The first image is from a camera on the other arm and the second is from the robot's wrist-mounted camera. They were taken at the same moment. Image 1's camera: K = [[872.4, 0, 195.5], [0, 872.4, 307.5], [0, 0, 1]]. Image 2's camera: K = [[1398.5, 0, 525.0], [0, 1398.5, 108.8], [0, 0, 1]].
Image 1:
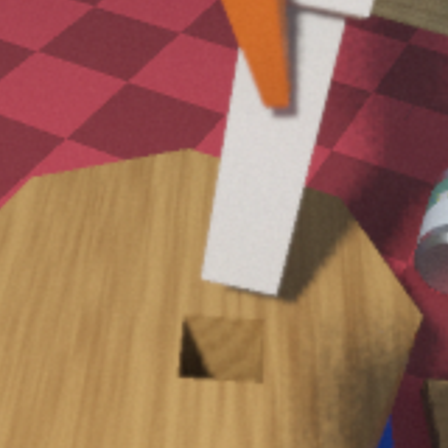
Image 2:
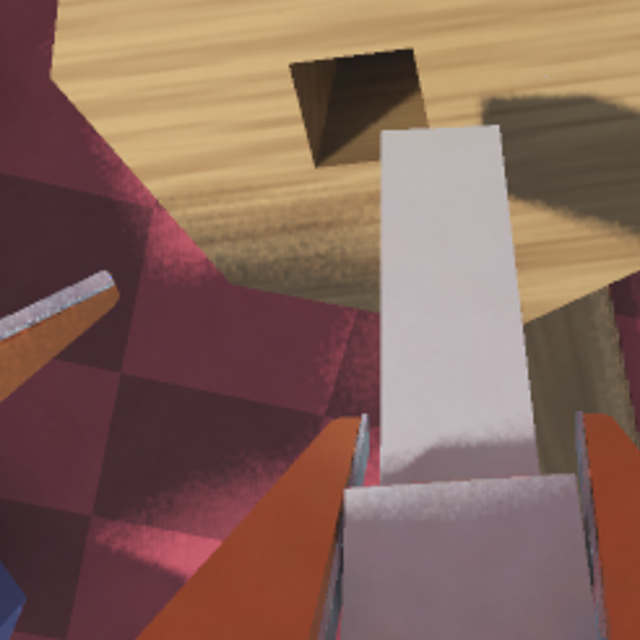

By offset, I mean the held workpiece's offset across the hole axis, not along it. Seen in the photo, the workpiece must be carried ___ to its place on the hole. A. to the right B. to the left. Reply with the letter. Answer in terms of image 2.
B
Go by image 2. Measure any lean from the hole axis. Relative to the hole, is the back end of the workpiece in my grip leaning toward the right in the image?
Yes
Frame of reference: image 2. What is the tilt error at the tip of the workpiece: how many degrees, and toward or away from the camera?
4° toward the camera
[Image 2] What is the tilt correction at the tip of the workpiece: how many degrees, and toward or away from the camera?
4° away from the camera
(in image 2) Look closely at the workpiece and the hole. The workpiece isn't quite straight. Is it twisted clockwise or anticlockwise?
clockwise
